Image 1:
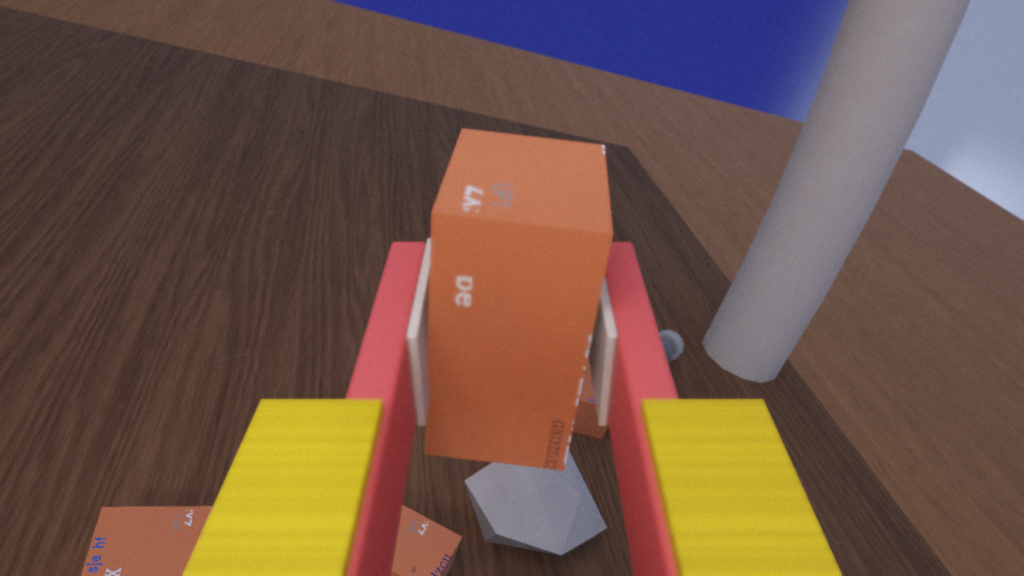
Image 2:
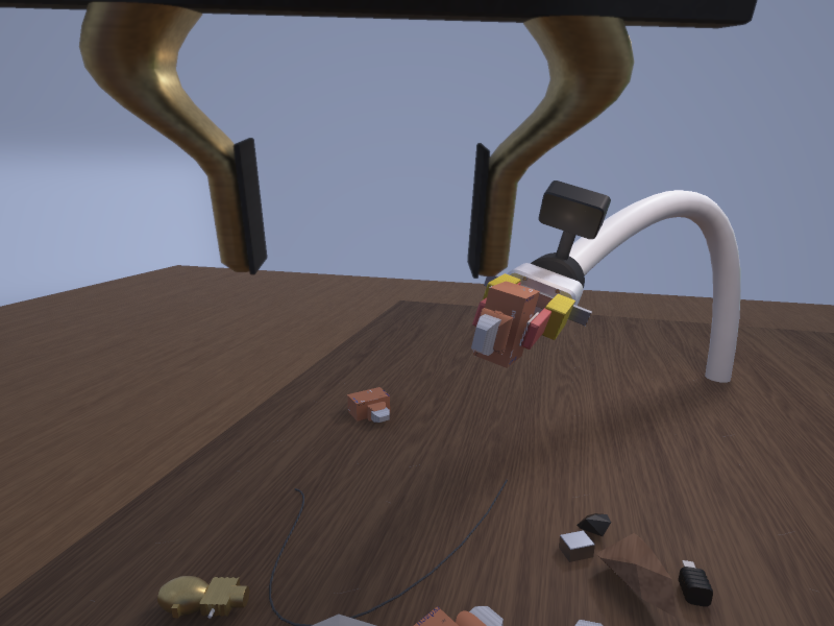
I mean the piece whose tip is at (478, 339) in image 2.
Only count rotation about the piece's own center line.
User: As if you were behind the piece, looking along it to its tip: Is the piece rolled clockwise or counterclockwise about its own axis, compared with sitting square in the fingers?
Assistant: Clockwise

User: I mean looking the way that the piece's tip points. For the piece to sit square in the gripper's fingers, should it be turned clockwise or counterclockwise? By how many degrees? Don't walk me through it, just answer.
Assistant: Counterclockwise, 5°

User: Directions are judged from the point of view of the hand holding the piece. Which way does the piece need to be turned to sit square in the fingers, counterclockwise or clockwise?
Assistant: Counterclockwise
